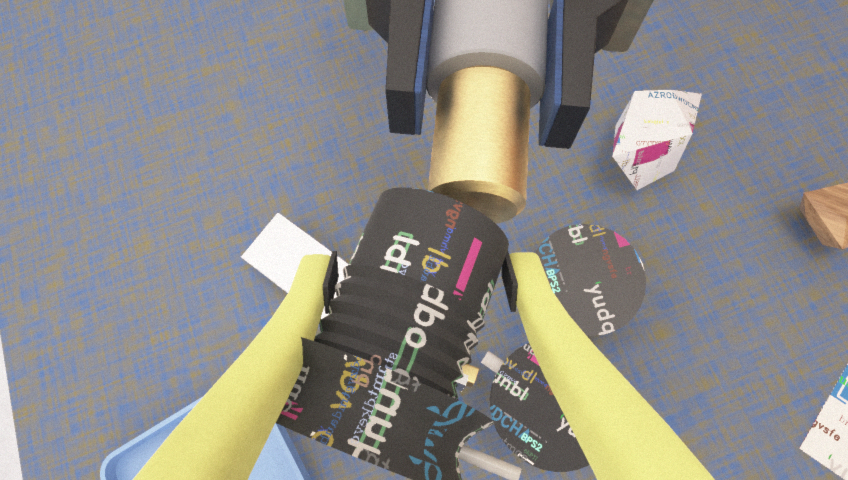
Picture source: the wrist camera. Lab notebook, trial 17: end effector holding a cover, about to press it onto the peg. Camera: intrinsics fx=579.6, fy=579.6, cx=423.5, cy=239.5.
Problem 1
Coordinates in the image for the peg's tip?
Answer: [475, 209]

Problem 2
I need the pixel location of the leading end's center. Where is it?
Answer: [442, 223]

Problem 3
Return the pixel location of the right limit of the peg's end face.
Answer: [517, 212]

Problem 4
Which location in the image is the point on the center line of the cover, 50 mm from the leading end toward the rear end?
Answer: [365, 417]

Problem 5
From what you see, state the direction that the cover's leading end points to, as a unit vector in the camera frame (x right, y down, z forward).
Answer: [0.36, -0.87, 0.32]

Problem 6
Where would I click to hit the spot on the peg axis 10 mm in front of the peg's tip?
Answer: [472, 246]

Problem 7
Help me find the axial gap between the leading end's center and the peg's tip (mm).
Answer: 4.7 mm

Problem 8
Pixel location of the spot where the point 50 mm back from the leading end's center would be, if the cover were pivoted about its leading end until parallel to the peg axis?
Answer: [423, 431]

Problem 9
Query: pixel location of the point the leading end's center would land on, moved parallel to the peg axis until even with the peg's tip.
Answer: [444, 206]

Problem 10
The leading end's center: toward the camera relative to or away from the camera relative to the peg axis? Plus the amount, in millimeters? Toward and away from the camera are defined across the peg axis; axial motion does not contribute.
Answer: away, 0.1 mm

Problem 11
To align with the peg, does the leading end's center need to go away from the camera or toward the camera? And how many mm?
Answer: toward, 0.1 mm

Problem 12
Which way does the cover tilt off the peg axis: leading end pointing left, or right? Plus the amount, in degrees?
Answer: right, 15°

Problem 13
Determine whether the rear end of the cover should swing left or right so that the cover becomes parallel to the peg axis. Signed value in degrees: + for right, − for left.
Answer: 15

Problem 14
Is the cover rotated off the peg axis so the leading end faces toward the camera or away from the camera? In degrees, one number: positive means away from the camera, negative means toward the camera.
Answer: 1
